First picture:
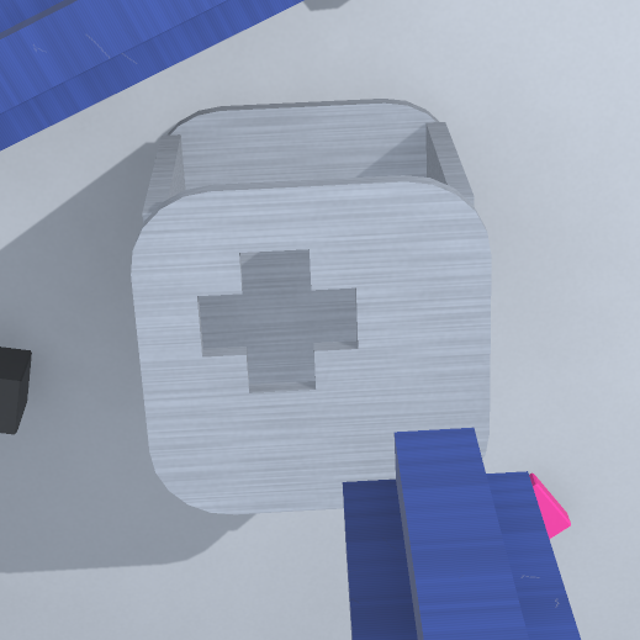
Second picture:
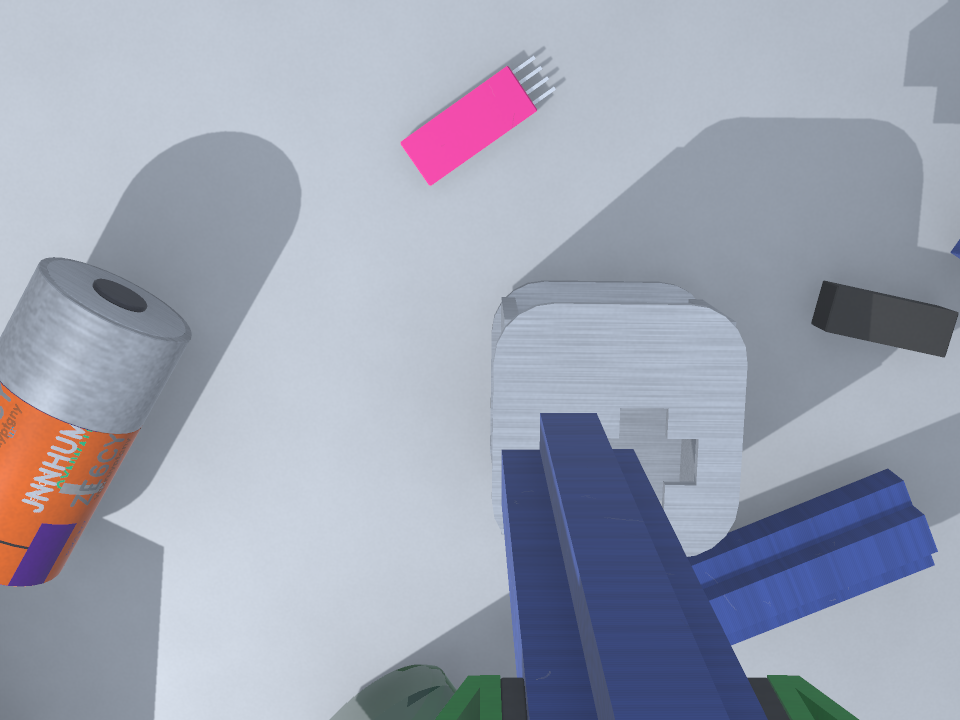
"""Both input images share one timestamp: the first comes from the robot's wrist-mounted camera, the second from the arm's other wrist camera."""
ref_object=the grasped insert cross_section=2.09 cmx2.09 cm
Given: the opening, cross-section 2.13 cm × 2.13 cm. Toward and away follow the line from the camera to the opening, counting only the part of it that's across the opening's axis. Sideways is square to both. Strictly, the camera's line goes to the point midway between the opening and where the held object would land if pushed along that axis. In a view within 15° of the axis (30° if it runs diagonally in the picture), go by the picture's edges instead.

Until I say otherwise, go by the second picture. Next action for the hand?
Tilt the grasped insert's back end 2° towards the camera, pivoting on its leading end. Move the grasped insert 13.0 mm right and 13.8 mm away from the camera. Then push it straight in.
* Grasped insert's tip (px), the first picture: (436,510)
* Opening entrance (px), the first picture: (278,322)
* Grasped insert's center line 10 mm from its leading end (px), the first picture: (445,564)
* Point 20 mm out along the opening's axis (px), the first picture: (279,399)
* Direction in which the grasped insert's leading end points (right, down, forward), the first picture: [-0.03, -0.34, 0.94]
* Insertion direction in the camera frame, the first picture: [-0.04, -0.37, 0.93]
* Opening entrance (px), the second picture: (642,461)
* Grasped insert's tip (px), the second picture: (567,475)
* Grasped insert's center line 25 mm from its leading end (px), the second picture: (584,537)
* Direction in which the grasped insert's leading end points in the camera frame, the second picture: [-0.01, -0.23, 0.97]
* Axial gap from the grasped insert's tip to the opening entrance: 33.4 mm
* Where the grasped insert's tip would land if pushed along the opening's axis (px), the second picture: (552,422)
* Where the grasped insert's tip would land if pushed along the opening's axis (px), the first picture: (407,365)
